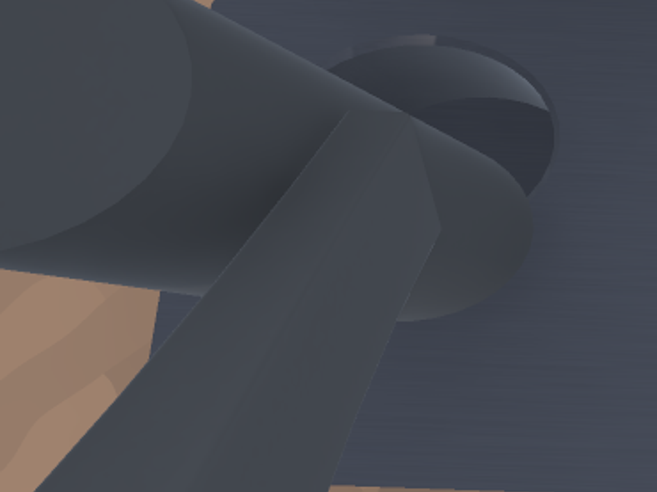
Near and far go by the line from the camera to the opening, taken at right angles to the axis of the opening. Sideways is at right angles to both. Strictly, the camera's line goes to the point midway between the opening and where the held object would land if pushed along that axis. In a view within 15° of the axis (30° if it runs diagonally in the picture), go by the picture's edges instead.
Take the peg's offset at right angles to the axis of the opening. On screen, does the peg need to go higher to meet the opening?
Yes
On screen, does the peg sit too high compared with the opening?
No
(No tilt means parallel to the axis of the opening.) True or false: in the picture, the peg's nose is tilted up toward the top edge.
True
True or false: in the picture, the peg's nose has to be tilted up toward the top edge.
False
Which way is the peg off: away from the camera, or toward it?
toward
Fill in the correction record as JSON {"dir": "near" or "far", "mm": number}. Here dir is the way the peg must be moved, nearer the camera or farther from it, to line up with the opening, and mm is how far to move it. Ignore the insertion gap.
{"dir": "far", "mm": 8.5}
